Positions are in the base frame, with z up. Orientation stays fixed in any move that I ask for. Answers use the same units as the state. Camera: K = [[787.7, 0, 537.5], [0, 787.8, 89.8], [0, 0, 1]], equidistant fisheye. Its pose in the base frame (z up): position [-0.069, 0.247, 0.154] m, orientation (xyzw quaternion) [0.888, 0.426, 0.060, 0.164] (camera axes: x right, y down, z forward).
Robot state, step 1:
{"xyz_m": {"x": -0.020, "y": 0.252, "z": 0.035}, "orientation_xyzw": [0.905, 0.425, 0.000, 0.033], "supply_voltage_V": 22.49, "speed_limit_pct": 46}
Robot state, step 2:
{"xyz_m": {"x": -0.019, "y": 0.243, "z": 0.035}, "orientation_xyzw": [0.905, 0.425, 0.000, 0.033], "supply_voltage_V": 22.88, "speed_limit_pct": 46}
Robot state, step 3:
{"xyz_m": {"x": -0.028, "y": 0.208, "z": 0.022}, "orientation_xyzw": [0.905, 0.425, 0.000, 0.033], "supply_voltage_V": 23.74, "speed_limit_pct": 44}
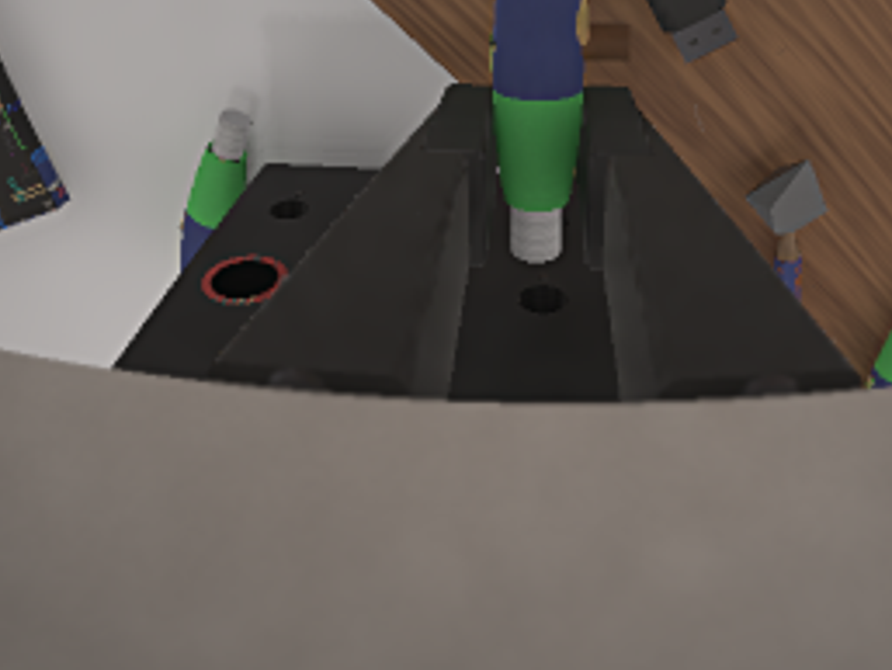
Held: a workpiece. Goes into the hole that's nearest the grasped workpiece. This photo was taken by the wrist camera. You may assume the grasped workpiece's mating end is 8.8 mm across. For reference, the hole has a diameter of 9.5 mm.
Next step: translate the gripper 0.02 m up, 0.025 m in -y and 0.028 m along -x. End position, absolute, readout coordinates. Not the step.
{"x": -0.056, "y": 0.183, "z": 0.042}
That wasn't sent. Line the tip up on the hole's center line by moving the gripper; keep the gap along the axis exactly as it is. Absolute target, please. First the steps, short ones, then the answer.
Now at {"x": -0.028, "y": 0.208, "z": 0.022}
Move by {"x": 0.001, "y": 0.001, "z": 0.000}
x: -0.028 + 0.001 = -0.027
y: 0.208 + 0.001 = 0.209
z: 0.022 + 0.000 = 0.022
=> {"x": -0.027, "y": 0.209, "z": 0.022}
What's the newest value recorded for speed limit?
44%
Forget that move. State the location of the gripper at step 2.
{"x": -0.019, "y": 0.243, "z": 0.035}
